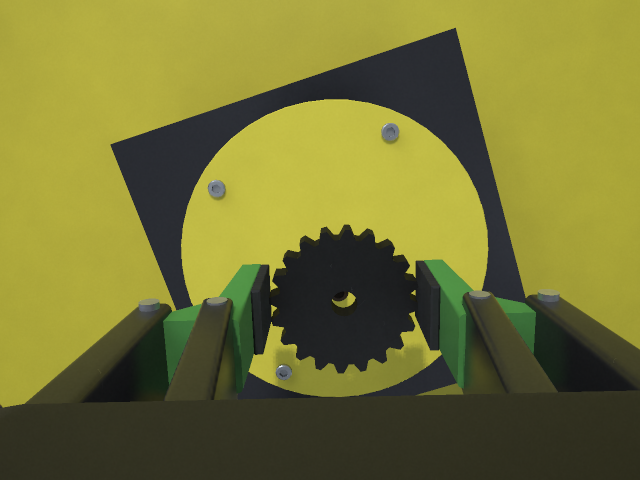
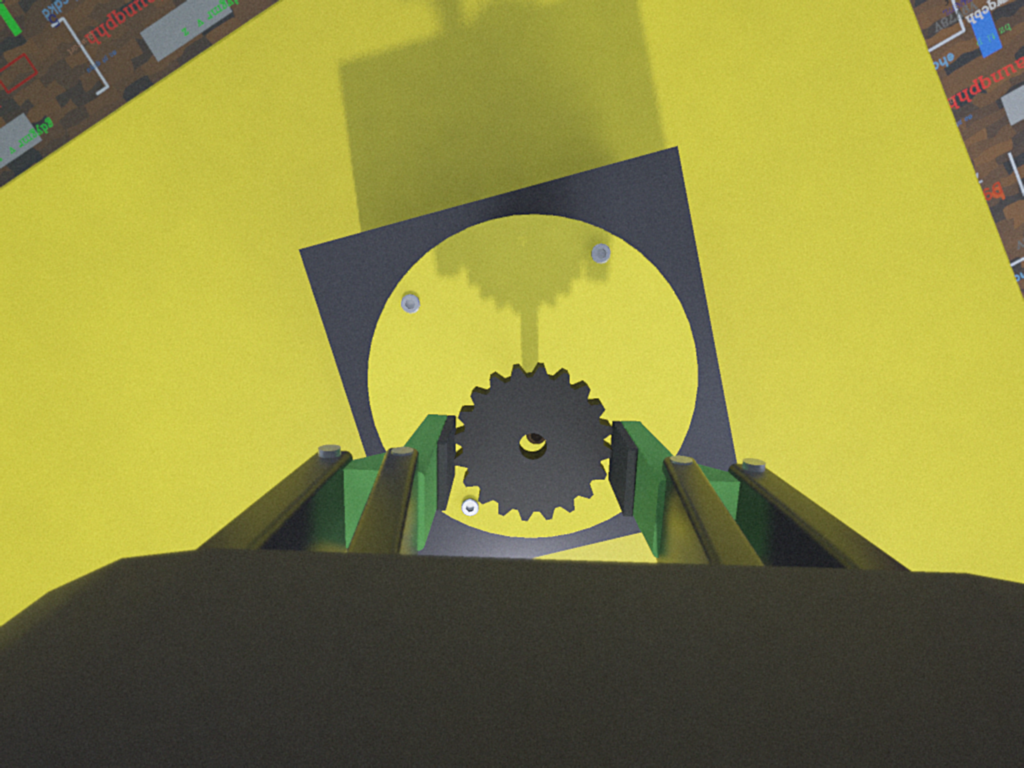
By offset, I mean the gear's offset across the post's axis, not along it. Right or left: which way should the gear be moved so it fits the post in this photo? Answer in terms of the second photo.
right
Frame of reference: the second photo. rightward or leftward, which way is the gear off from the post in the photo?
leftward
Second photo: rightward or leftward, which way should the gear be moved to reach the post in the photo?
rightward
